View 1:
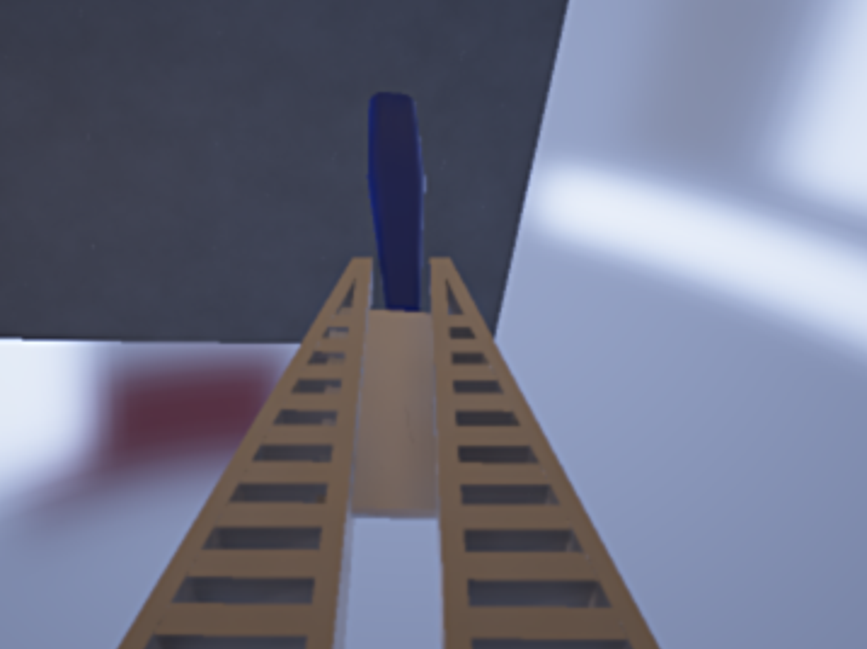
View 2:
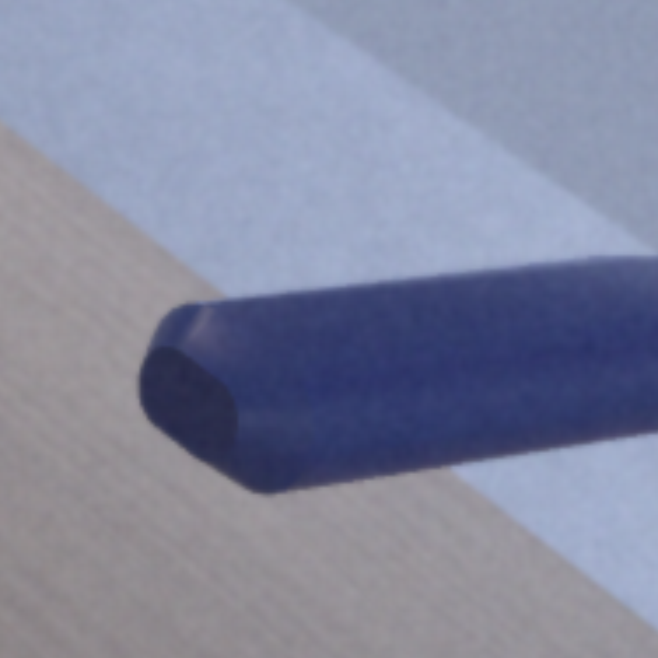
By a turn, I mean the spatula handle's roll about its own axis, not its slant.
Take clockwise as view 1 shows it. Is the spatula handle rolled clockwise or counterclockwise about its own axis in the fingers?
clockwise
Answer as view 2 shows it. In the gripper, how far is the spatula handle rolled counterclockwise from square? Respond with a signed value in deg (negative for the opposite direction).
9.1
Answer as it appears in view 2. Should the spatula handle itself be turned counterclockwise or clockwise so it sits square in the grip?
clockwise
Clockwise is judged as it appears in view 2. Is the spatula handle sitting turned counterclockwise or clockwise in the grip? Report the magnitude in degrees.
counterclockwise, 9.1 deg
